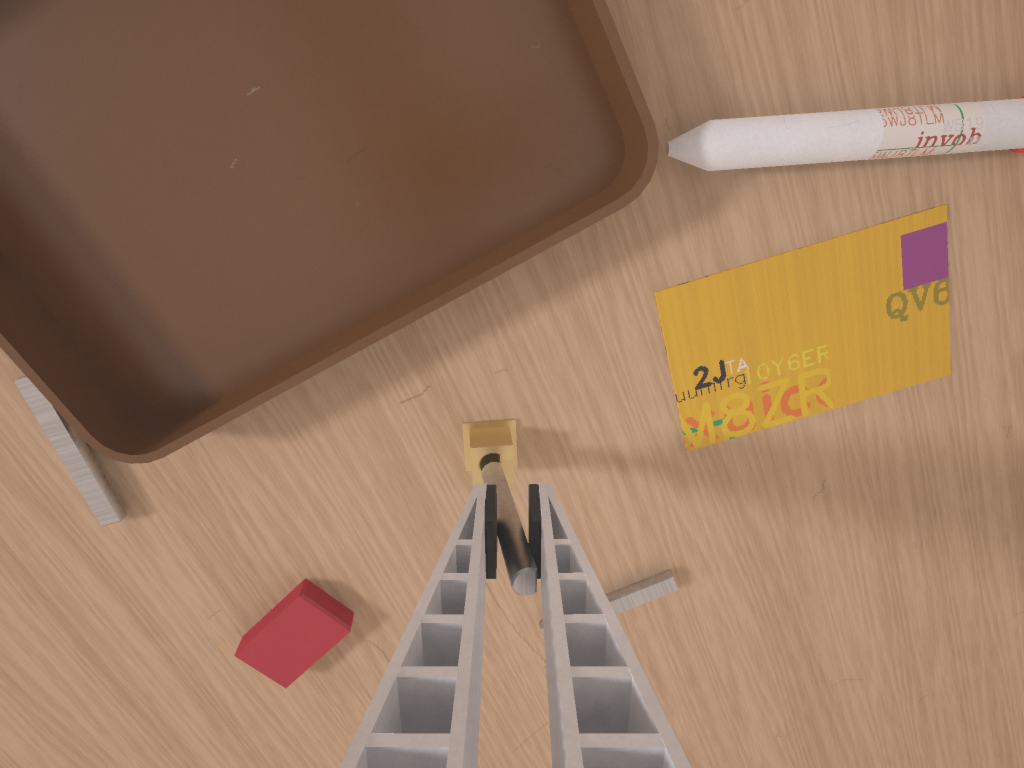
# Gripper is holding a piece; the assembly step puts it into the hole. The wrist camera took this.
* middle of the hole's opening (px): x=492, y=465
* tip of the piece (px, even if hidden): x=493, y=472
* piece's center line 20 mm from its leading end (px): x=505, y=509
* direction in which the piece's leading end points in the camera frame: [-0.16, -0.33, 0.93]
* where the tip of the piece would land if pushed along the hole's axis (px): x=493, y=469

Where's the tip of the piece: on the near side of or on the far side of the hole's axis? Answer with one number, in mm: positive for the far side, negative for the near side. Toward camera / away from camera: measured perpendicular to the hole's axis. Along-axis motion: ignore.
1.1

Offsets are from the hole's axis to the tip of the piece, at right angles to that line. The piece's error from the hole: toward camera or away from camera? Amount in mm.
Away from camera, 1.1 mm.

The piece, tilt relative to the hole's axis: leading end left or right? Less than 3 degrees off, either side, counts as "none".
left
